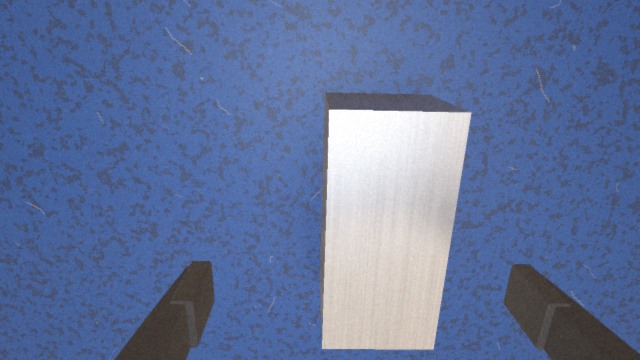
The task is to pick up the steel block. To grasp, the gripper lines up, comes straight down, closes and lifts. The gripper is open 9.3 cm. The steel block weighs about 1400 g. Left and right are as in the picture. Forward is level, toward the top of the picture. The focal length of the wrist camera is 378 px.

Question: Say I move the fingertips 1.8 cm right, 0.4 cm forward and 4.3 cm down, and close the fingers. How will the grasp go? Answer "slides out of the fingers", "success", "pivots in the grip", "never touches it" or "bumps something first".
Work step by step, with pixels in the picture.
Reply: Open fingertips: [281, 212] and [501, 215]
Their height above the table: 1.5 cm
Way in: clear.
The fingers overlap it by 2.8 cm from their tips.
Width at the pads: 4.3 cm
Once gripped, the pads press on it head-on.
Weight: about 1400 g
Center of mass: [377, 217], 0.2 cm horizontally from the middle of where it's gripped
The pads can hold that.
Answer: success

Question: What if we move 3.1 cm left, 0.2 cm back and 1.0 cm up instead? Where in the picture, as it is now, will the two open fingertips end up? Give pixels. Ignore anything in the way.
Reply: [97, 310] and [416, 312]

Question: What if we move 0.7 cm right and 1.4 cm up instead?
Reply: [228, 310] and [554, 312]

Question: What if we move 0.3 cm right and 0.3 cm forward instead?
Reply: [223, 272] and [517, 275]
